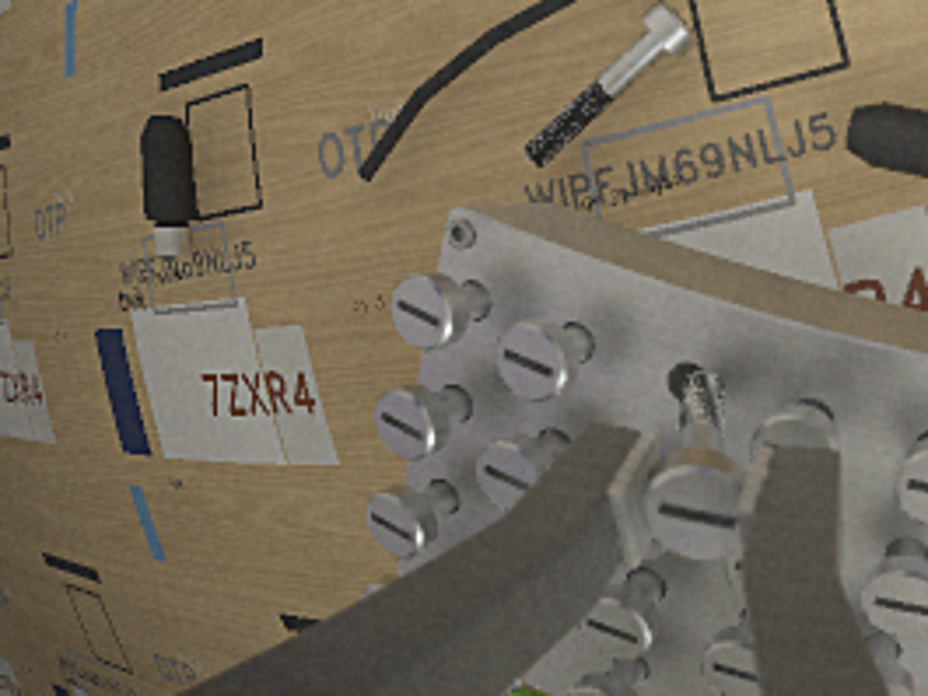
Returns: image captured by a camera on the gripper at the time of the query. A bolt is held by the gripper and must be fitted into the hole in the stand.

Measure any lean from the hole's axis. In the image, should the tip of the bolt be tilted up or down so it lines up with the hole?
down
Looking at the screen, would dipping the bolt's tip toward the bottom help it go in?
Yes
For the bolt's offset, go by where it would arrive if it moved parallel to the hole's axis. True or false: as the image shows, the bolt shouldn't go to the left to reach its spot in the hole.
False
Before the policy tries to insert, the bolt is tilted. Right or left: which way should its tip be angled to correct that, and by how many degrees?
Right, 14 degrees
